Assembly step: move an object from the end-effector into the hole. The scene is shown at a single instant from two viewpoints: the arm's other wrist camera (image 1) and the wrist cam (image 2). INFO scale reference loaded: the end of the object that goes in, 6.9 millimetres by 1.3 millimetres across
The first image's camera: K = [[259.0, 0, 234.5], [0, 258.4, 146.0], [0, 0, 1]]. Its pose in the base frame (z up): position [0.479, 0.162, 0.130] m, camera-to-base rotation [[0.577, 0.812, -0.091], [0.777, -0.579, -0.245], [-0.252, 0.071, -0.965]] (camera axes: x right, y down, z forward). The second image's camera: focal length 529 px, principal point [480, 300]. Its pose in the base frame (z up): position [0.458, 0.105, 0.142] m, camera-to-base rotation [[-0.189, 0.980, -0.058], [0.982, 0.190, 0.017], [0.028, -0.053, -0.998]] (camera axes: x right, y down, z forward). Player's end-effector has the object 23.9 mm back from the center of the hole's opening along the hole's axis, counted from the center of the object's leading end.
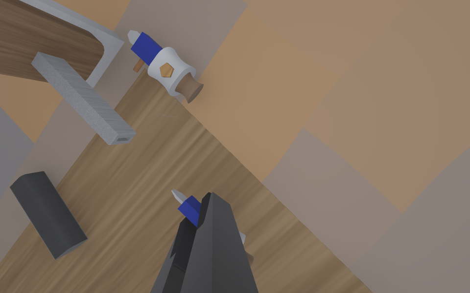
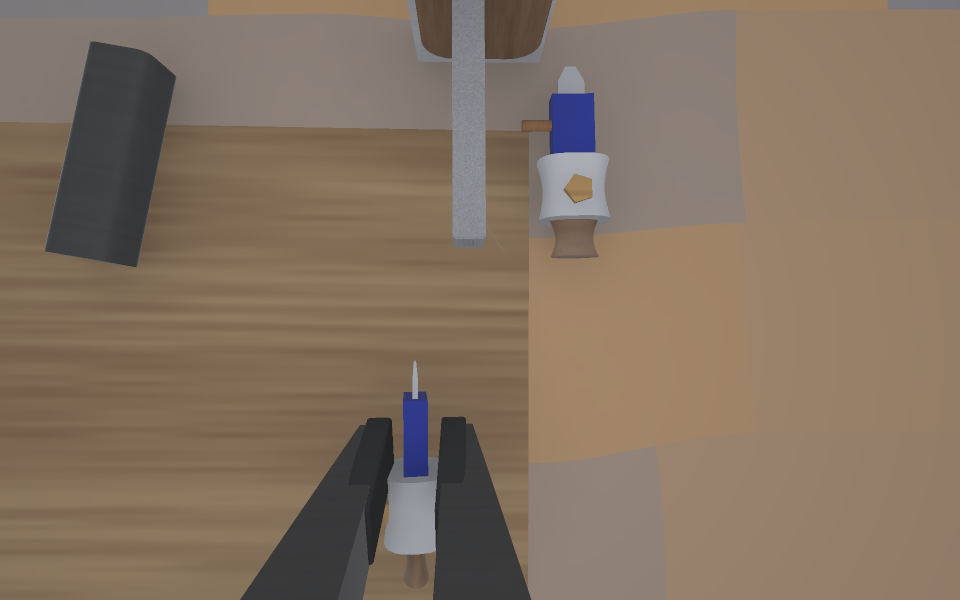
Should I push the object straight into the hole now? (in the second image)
No. Swing the object's rear end 4 degrees to the near side, pivoting on its tip. Twist it 6 degrees counterclockwise, as seen from its rear end. Move the object 11.5 mm right and 22.9 mm to the near side. Then guide it straight in.

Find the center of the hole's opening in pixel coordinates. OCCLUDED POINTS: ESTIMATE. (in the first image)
[123, 139]

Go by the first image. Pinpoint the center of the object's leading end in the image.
[172, 189]

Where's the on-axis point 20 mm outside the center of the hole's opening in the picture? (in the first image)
[157, 173]

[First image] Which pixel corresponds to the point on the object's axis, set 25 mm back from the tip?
[210, 225]

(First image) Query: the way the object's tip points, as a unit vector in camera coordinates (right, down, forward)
[-0.73, -0.68, 0.07]

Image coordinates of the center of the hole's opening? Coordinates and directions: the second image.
[469, 243]

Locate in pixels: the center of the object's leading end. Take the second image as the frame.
[414, 360]

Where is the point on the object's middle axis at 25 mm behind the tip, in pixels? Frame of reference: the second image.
[415, 467]

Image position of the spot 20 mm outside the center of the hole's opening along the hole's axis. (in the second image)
[469, 347]

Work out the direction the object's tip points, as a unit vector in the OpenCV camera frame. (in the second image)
[-0.01, -1.00, -0.02]

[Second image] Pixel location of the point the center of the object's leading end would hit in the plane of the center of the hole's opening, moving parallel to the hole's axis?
[414, 258]

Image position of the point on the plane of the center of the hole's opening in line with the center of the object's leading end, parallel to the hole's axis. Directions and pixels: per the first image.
[139, 155]

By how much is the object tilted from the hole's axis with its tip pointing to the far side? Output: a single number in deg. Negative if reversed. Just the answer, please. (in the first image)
-3
